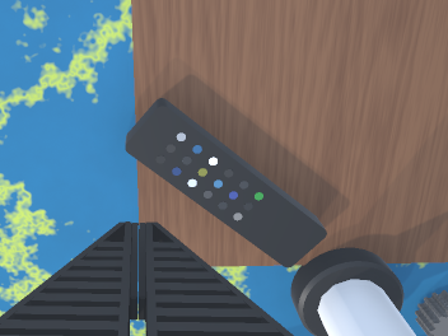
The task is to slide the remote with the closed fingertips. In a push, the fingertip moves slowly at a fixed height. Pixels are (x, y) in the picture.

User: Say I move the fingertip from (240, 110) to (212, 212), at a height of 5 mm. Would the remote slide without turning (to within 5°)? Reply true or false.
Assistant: false
